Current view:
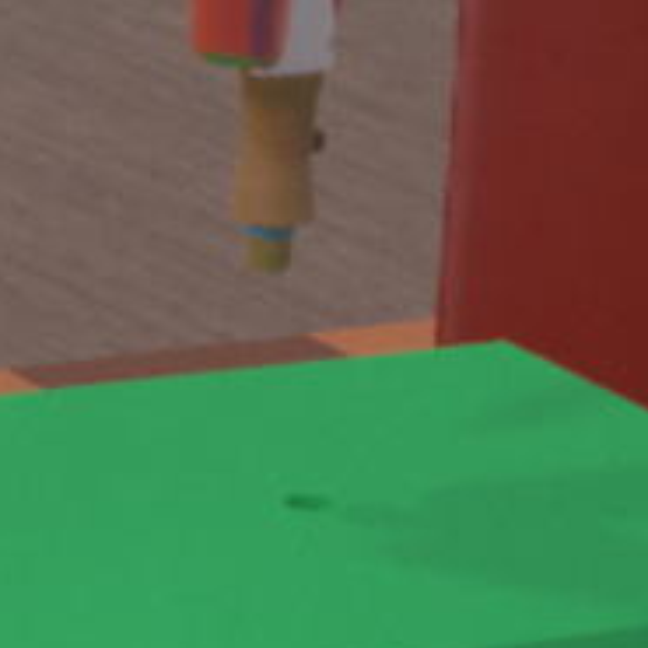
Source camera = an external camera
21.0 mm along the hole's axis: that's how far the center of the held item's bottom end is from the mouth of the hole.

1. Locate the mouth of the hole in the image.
[309, 502]
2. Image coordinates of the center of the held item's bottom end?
[268, 266]
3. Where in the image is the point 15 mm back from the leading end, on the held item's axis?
[280, 92]
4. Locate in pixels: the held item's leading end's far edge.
[268, 260]
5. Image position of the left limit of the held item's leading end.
[249, 265]
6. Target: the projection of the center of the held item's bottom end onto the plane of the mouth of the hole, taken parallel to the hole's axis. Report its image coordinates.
[251, 508]
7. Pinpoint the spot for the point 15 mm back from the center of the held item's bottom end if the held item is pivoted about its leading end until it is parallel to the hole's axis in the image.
[280, 89]
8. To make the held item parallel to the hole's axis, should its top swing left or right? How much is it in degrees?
0°
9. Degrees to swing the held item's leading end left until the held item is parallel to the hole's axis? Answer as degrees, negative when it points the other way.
0
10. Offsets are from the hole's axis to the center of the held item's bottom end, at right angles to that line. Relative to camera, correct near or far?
Far
